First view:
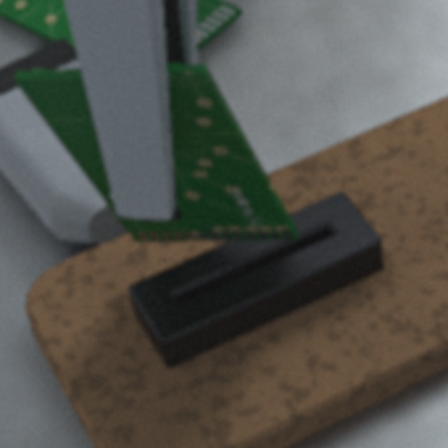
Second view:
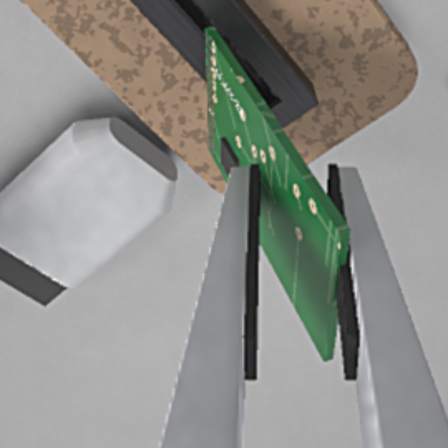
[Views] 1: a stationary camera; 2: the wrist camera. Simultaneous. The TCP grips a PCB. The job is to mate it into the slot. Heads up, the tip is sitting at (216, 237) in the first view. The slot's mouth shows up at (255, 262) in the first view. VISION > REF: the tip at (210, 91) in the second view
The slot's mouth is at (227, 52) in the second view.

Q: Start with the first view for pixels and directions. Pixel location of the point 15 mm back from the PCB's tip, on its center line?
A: (188, 195)
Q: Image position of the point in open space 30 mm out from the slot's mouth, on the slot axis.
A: (233, 126)
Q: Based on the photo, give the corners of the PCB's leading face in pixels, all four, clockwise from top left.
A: (137, 234), (298, 231), (297, 240), (136, 243)
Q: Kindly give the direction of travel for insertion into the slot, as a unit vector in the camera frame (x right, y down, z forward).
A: [0.05, 0.71, 0.70]
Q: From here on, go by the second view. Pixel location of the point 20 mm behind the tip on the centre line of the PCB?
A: (251, 159)
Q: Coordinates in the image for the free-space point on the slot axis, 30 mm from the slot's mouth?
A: (238, 145)
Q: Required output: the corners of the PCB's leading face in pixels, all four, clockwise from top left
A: (204, 27), (213, 26), (216, 147), (208, 149)
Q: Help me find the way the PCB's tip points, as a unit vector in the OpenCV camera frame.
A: [-0.38, -0.60, 0.70]
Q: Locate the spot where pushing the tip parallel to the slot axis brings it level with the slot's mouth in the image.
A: (210, 86)
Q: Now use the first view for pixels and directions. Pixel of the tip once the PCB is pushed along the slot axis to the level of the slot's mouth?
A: (217, 244)
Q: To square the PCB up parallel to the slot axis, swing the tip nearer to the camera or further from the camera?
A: Nearer
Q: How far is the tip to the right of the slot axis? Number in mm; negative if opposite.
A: -5.5
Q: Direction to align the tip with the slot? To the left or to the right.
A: Right
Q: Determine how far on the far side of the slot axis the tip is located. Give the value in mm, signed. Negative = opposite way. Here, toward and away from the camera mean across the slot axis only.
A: 5.2
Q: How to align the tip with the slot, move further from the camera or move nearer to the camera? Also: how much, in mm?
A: 5.2 mm nearer
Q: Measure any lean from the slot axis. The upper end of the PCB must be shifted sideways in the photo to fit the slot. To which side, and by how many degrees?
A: Right, 11.1°
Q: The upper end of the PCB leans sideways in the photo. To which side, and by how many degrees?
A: Left, 11.1°
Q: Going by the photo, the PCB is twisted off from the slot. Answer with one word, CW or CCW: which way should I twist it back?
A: CCW
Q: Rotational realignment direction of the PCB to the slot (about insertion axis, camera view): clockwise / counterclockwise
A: counterclockwise
